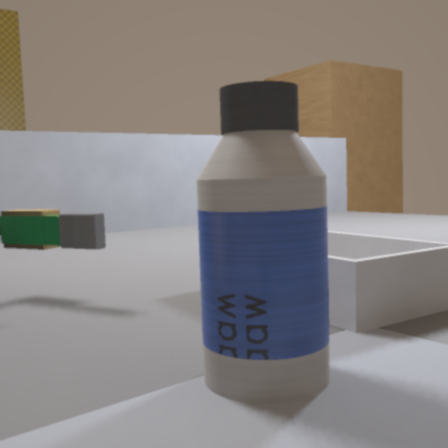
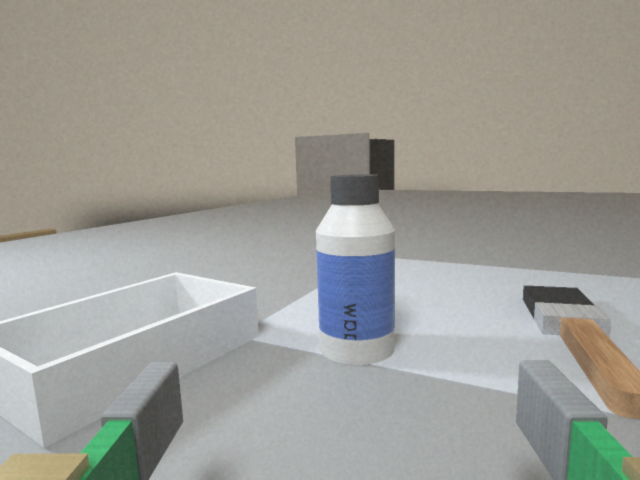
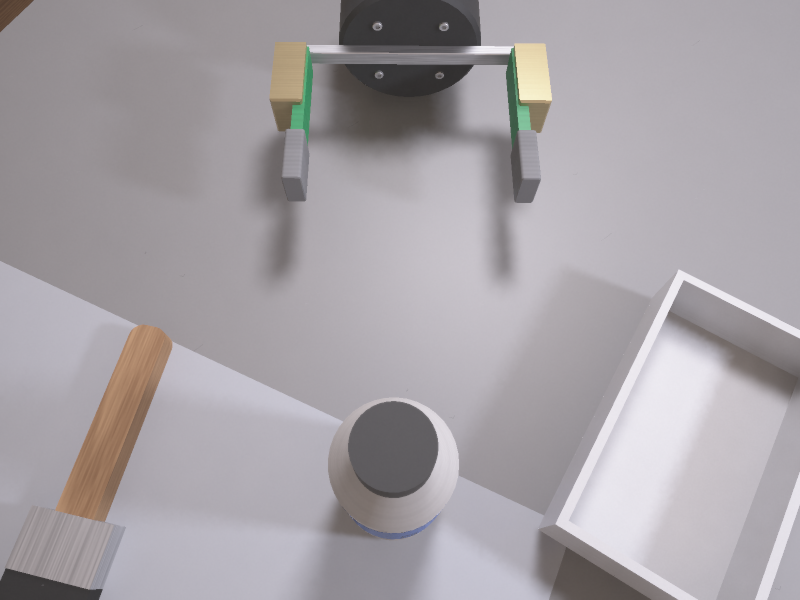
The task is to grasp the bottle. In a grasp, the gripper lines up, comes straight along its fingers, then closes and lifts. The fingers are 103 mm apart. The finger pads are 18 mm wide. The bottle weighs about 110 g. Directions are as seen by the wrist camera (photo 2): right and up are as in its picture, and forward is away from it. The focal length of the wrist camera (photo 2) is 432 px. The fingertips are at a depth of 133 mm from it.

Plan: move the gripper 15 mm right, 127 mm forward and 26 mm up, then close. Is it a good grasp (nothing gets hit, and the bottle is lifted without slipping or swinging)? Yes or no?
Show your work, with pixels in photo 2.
Open fingertips: (272, 276) and (444, 273)
Their height above the table: 47 mm
Way in: clear.
The fingers overlap it by 21 mm from their tips.
Width at the pads: 45 mm
Once gripped, the pads press on it about 5° from head-on.
Weight: about 110 g
Center of mass: (355, 276)
The pads can hold that.
Answer: Yes

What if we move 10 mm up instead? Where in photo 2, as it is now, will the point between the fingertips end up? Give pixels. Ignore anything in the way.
(345, 360)

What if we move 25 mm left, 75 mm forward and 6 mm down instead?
(285, 349)
